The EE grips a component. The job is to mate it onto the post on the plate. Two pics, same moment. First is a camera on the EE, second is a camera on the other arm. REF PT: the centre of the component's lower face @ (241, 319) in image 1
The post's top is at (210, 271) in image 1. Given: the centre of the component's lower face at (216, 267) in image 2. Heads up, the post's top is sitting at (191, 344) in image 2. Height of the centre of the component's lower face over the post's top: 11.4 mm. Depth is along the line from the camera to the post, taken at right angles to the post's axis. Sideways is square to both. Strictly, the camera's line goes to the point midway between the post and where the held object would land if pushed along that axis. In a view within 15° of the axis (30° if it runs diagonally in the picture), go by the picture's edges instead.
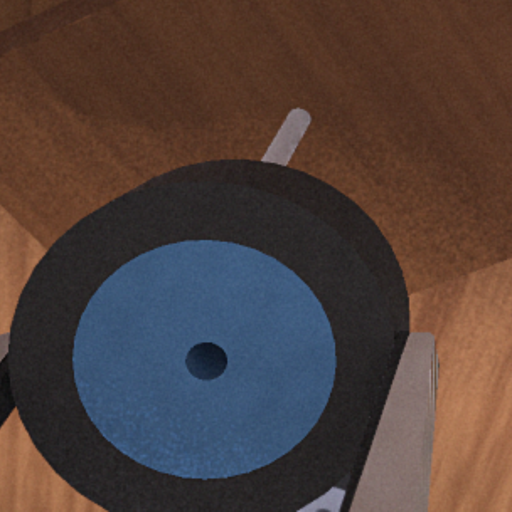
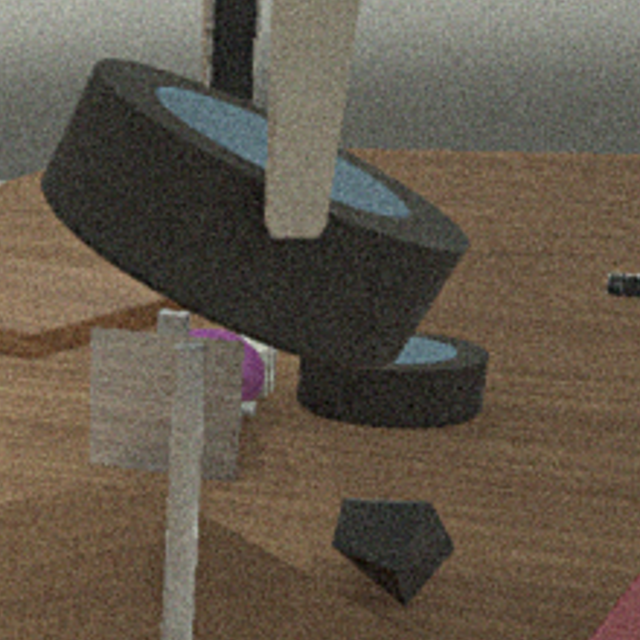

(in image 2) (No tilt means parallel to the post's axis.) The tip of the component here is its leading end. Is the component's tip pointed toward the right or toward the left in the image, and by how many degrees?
Toward the left, 25°
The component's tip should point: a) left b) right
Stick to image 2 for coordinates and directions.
b
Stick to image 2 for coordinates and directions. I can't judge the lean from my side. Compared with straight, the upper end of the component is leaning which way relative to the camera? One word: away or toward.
toward
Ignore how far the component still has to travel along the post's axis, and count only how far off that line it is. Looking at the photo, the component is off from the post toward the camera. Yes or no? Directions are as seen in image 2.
Yes
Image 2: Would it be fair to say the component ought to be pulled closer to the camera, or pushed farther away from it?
pushed
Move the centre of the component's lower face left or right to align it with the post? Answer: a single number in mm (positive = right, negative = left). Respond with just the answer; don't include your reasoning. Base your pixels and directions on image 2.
-2.4
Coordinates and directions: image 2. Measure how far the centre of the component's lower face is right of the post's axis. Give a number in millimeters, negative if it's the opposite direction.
2.4
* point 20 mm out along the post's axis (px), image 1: (152, 373)
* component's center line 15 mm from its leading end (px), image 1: (206, 361)
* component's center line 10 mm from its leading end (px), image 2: (258, 190)
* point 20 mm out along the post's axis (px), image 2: (199, 182)
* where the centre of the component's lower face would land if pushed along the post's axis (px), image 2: (210, 361)
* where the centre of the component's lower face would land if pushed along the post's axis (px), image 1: (269, 265)
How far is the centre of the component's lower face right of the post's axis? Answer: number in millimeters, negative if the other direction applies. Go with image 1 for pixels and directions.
6.9
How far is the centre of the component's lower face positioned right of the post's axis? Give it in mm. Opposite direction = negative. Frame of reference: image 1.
6.9
